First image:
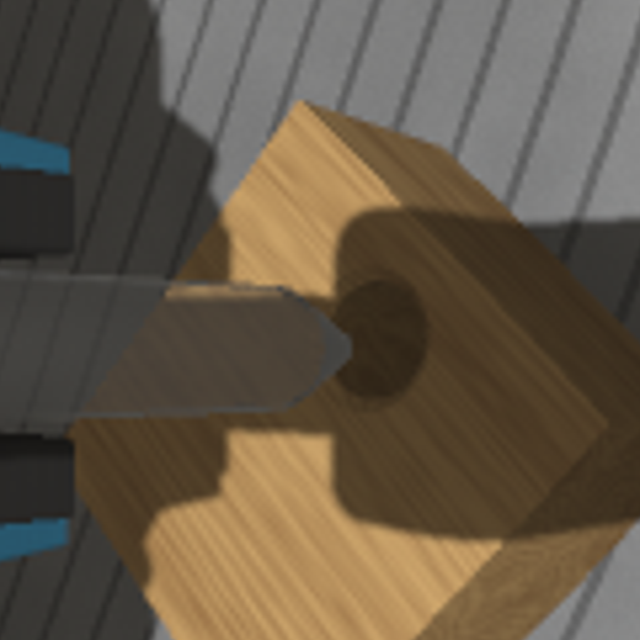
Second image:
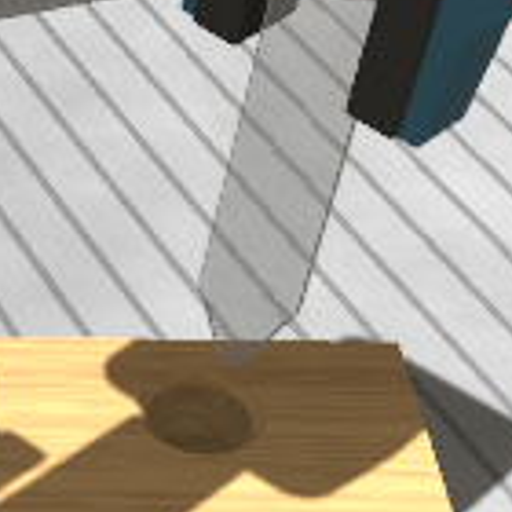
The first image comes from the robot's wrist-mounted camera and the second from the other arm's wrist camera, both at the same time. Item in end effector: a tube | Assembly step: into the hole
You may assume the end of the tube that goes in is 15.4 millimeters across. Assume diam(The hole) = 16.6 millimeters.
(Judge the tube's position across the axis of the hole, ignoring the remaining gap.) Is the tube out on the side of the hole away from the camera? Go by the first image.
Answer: No

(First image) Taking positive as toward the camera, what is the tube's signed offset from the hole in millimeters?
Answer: +3 mm

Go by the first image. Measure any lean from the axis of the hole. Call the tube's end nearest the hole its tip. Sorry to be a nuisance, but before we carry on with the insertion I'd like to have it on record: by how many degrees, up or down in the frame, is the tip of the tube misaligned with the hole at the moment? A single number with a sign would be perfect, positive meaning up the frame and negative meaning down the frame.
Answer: +4°

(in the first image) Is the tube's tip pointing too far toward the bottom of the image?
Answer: No

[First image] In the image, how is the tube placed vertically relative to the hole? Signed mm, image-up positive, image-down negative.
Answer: -2 mm

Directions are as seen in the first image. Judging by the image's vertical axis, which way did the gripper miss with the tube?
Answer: Down

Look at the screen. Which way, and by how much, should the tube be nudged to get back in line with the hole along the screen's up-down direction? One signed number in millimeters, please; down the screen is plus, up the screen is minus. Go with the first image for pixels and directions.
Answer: -2 mm
